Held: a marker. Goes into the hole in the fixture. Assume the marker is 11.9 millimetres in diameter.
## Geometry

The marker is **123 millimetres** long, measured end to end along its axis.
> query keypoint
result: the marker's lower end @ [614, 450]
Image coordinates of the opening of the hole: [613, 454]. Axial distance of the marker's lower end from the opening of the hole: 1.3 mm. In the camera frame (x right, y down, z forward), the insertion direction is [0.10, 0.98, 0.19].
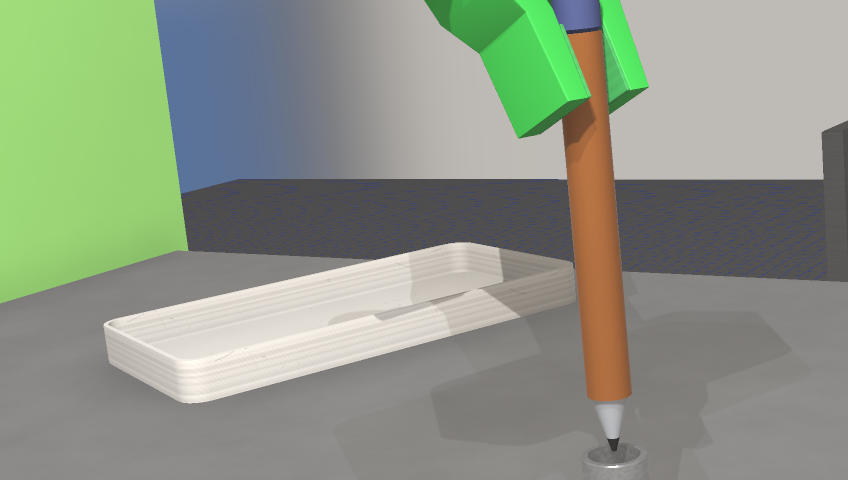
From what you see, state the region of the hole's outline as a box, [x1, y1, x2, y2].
[587, 444, 640, 463]
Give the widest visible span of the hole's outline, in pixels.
53 px
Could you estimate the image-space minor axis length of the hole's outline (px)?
19 px
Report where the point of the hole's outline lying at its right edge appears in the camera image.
[640, 452]
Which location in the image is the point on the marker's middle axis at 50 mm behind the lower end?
[598, 267]
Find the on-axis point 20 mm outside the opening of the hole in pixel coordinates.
[608, 382]
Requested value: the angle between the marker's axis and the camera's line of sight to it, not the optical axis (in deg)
69.7°
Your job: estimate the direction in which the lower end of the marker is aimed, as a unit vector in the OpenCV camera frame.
[0.11, 0.98, 0.18]
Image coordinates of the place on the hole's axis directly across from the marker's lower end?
[613, 449]
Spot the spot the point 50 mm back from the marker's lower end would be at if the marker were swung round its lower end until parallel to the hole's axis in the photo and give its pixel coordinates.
[600, 267]
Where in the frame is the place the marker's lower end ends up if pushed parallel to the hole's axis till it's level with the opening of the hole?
[614, 455]
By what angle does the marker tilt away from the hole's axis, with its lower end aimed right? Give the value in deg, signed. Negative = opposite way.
0.5
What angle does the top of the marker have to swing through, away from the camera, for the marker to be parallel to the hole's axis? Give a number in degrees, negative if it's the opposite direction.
-0.3
